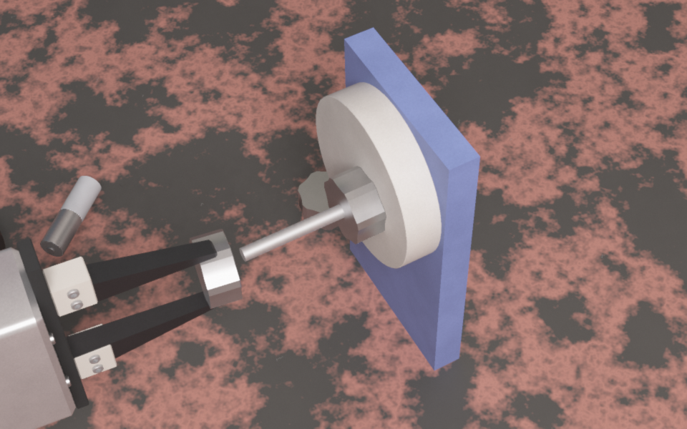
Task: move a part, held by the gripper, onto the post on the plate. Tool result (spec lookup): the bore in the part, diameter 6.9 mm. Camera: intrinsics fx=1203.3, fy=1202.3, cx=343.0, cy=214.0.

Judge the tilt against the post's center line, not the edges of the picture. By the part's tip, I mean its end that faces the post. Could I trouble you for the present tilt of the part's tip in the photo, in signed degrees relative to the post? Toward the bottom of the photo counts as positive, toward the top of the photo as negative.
+7°
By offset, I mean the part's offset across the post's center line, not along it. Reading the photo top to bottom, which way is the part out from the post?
Toward the bottom
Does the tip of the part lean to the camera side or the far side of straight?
It leans to the camera side, by 5°.
